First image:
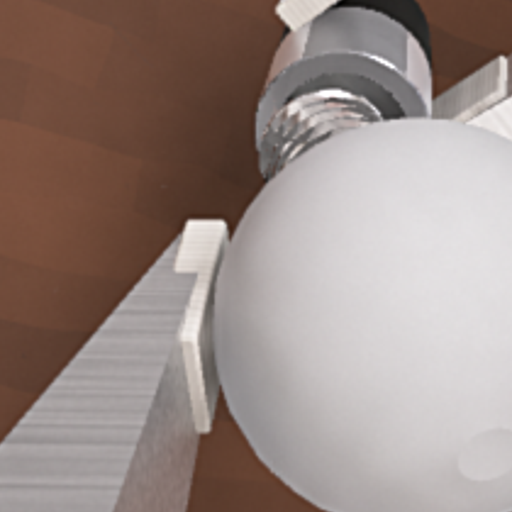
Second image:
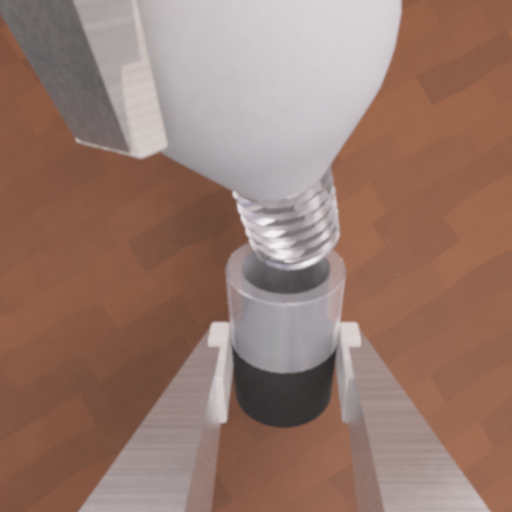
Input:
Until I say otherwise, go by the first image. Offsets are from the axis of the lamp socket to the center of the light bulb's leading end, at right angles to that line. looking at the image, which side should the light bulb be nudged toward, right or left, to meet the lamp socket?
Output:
right

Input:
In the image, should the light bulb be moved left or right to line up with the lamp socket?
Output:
Right

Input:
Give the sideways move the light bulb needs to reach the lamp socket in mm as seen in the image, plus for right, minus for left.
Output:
+3 mm

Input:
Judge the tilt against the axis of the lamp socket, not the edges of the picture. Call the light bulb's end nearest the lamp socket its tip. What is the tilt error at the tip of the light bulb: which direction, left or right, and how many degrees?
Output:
Left, 18°
